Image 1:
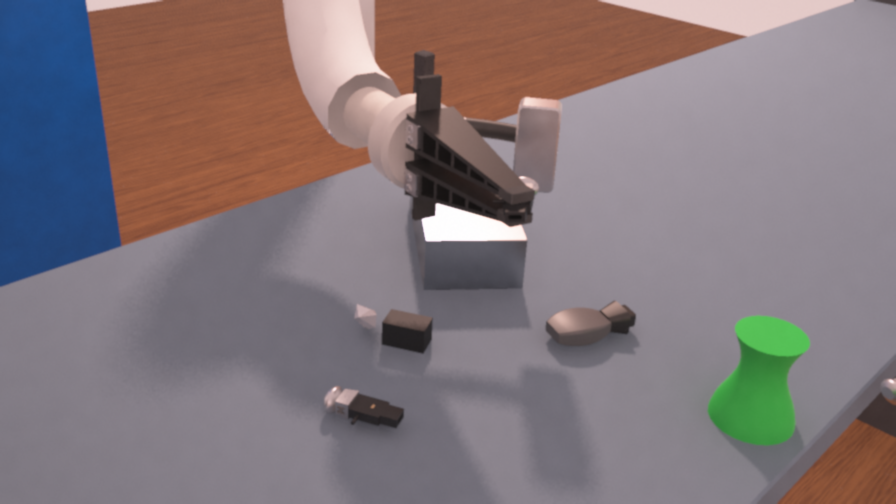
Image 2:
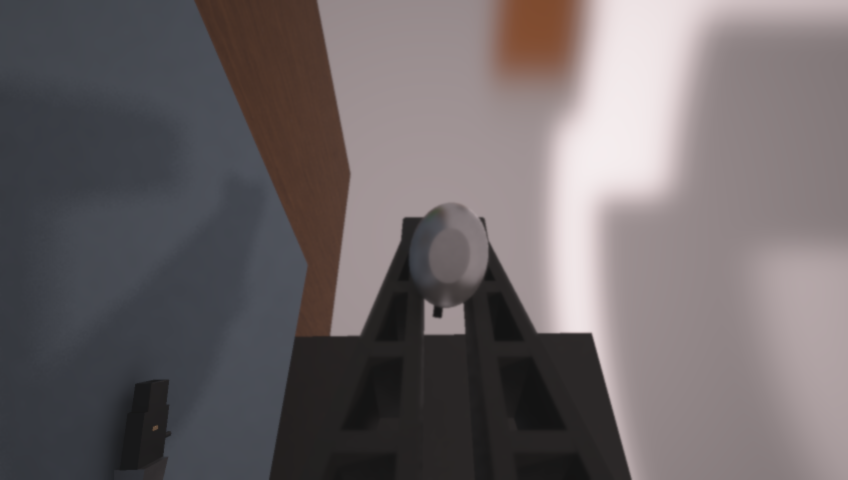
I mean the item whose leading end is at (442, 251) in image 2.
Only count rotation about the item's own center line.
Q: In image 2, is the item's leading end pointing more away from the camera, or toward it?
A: Away

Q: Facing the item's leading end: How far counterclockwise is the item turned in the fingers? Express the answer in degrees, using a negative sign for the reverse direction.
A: 7

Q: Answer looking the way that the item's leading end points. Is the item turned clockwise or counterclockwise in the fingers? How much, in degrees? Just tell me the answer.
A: Clockwise, 7°

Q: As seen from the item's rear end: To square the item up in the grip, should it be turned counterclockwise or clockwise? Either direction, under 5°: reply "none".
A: Counterclockwise

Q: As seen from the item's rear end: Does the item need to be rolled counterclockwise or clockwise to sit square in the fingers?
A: Counterclockwise
